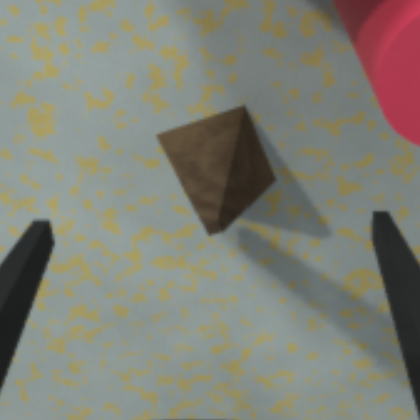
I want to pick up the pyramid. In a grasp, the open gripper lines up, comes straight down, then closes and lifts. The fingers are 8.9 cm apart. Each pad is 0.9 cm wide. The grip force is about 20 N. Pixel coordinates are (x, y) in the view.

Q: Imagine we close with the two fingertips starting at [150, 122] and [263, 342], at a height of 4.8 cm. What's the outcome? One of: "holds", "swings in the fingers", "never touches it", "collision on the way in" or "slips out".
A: never touches it
